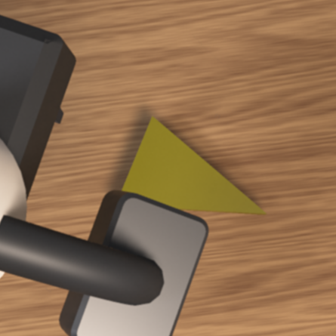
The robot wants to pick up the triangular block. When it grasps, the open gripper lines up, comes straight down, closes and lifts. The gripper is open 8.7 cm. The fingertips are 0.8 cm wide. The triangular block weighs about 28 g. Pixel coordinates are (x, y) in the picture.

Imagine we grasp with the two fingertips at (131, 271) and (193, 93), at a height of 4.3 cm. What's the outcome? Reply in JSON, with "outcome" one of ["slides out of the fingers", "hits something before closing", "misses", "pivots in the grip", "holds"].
{"outcome": "misses"}
